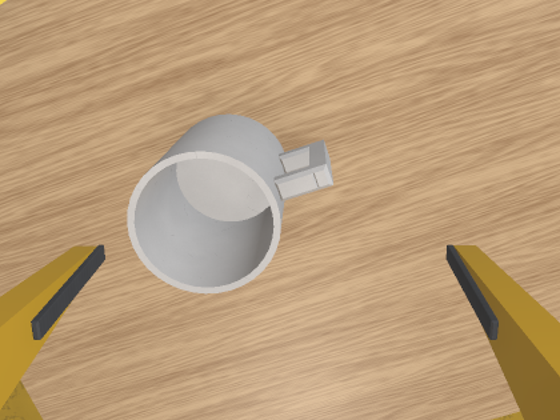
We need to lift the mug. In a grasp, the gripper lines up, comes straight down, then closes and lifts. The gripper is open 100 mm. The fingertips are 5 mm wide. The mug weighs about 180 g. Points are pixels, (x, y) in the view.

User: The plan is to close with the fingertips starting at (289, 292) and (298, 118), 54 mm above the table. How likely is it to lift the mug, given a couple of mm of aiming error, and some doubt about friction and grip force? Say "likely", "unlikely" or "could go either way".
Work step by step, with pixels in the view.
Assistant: Way in: clear.
The fingers overlap it by 12 mm from their tips.
Width at the pads: 22 mm
Once gripped, the pads press on it about 5° from head-on.
Weight: about 180 g
Center of mass: (230, 186), 40 mm horizontally from the middle of where it's gripped
The pads can hold that.
Answer: likely
